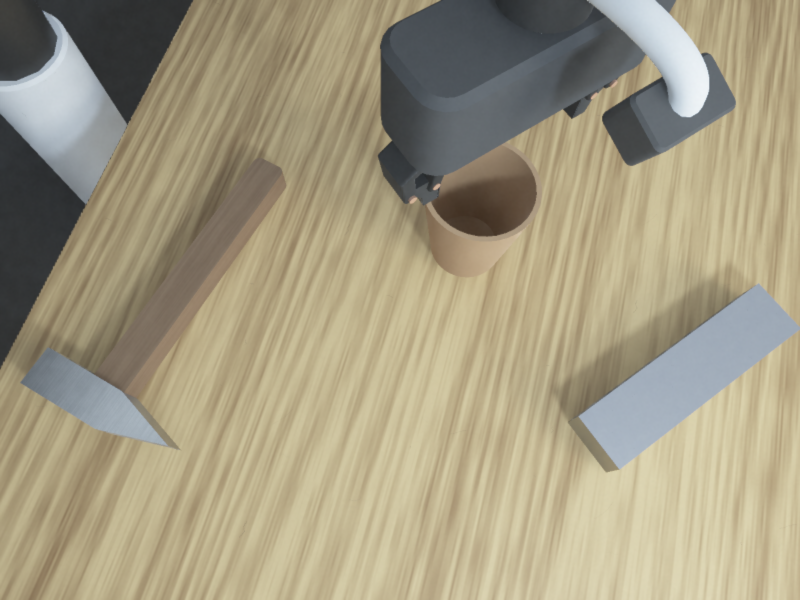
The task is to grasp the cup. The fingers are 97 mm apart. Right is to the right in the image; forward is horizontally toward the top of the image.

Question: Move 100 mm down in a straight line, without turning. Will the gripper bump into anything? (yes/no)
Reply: yes
